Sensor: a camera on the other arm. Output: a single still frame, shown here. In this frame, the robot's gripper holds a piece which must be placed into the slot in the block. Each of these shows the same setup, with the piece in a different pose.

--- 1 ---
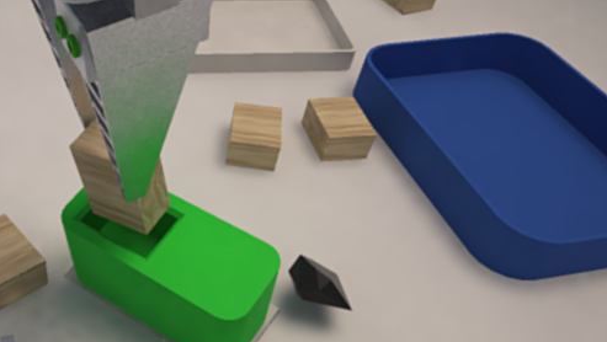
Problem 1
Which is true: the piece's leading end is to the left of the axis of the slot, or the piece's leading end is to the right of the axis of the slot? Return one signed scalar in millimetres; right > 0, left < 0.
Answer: 1.5
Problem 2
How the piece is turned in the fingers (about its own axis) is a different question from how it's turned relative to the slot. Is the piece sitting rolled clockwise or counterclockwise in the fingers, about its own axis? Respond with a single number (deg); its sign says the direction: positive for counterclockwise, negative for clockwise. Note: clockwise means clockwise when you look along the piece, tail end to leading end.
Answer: 31
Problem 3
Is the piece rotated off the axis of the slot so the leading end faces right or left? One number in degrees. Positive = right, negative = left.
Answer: 7
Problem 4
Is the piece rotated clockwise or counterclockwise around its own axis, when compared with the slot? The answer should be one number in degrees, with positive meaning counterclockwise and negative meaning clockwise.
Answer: 2
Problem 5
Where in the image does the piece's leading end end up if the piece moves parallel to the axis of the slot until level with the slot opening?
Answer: (131, 213)

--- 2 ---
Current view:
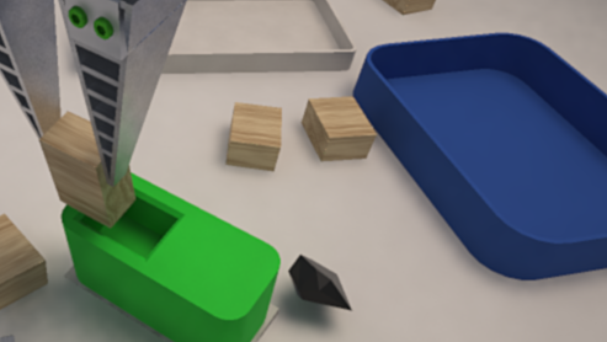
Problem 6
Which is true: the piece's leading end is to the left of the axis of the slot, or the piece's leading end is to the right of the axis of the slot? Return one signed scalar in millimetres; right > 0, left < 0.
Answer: -11.9
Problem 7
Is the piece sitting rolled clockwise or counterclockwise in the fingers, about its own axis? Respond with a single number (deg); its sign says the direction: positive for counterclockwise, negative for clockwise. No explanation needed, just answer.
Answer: 0
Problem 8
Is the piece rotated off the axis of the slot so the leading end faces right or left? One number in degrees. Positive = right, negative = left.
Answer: 3
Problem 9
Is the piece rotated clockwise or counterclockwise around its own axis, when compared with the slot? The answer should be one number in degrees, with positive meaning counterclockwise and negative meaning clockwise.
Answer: 0
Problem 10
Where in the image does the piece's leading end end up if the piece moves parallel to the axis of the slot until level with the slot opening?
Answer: (97, 201)

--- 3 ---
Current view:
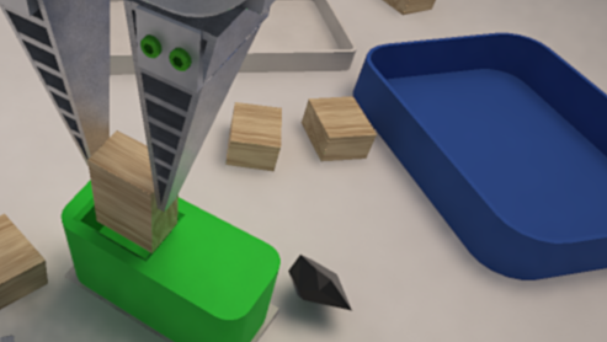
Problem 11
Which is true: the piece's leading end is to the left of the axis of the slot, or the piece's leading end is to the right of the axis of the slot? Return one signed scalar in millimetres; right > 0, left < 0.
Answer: 3.2
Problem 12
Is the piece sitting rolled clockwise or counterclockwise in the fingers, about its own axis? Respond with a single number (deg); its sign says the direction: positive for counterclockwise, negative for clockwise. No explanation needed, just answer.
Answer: 0
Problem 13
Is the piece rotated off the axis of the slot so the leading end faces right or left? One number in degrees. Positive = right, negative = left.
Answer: -1
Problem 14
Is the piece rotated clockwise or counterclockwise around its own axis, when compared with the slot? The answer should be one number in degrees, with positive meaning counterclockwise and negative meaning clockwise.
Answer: 0
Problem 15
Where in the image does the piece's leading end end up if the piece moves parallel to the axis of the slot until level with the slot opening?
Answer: (137, 227)

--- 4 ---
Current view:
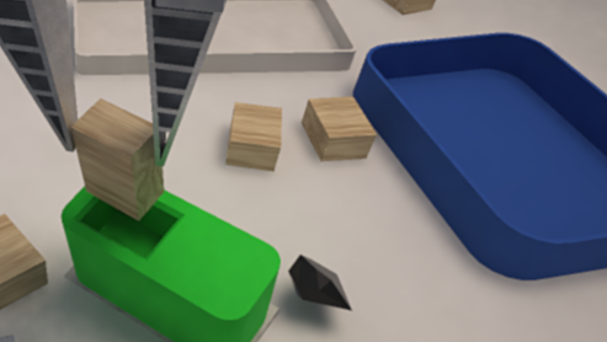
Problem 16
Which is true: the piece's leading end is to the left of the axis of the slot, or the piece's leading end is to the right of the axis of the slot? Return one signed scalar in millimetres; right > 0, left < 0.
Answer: -0.3
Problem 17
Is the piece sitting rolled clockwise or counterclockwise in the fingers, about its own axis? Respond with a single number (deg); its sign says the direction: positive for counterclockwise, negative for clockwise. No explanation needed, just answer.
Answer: -23
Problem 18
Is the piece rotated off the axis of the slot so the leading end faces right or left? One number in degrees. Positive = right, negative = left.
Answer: 2
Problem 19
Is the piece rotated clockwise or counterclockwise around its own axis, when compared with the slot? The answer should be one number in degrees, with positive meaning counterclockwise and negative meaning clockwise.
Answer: -1
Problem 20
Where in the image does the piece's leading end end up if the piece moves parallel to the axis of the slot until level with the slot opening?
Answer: (126, 202)
